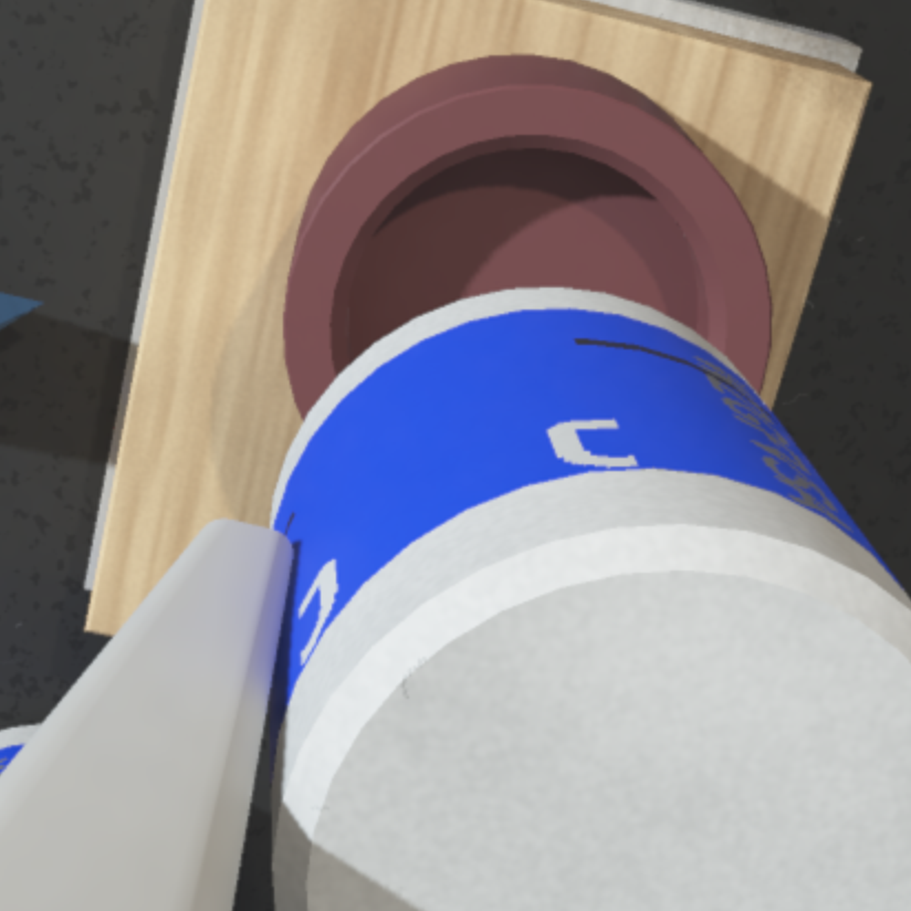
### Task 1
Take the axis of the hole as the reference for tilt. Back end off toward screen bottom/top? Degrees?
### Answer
Toward screen bottom, 2°

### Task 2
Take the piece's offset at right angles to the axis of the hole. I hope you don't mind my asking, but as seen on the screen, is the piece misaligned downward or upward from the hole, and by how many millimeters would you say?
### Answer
Upward, 5.1 mm

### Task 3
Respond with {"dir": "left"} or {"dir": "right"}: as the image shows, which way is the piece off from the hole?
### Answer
{"dir": "left"}

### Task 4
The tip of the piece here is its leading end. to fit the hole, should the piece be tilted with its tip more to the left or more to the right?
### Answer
right

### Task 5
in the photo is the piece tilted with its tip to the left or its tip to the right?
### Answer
left

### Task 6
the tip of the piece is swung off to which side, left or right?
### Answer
left
